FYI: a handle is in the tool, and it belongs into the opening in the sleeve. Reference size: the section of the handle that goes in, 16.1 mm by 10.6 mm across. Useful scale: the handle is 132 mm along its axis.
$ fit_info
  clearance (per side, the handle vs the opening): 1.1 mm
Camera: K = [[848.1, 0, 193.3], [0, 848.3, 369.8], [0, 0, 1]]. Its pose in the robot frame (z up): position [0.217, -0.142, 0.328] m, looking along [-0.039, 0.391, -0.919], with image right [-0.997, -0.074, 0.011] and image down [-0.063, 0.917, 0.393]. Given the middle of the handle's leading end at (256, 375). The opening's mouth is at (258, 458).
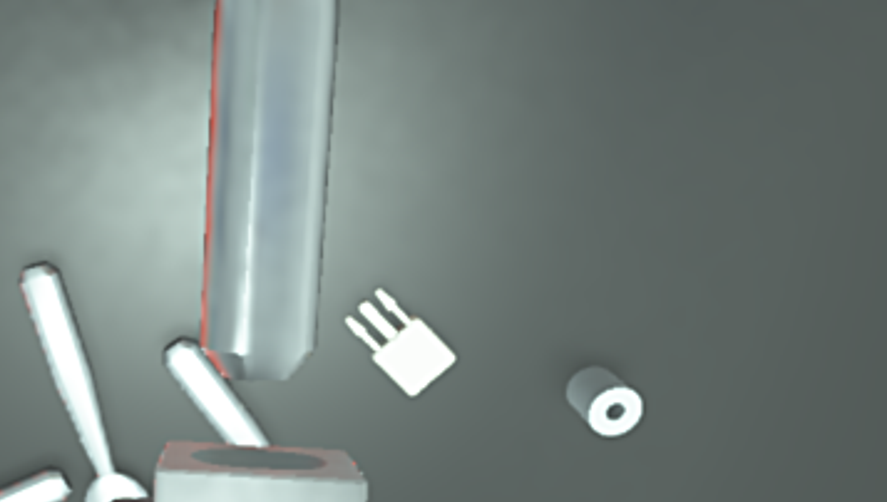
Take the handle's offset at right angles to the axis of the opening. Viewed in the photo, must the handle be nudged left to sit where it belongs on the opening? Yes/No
No
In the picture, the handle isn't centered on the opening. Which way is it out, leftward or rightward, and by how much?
Leftward, 0.9 mm
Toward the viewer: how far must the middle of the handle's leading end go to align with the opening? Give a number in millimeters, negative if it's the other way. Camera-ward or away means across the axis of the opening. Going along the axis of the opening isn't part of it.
2.1
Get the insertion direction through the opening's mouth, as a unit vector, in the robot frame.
[-0.02, 0.95, 0.30]
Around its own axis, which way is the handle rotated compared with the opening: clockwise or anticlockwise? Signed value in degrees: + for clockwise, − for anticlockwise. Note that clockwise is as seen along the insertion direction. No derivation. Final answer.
-23
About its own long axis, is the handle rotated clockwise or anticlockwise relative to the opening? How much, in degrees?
anticlockwise, 23 deg
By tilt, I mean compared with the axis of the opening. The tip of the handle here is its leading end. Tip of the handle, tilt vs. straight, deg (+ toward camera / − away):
-6°
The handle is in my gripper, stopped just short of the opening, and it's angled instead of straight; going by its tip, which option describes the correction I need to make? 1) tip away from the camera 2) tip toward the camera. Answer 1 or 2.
2
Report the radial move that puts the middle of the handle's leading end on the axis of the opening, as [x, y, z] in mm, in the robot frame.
[-0.7, -0.7, 2.1]
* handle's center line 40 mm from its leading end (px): (274, 65)
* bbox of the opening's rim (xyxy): [191, 448, 327, 470]
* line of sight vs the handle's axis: 79 deg
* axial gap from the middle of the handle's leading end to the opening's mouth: 10.9 mm
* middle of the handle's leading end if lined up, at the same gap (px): (263, 377)
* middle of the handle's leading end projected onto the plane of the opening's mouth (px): (252, 455)
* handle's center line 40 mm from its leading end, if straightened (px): (273, 71)
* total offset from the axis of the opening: 2.3 mm
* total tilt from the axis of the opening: 6 deg
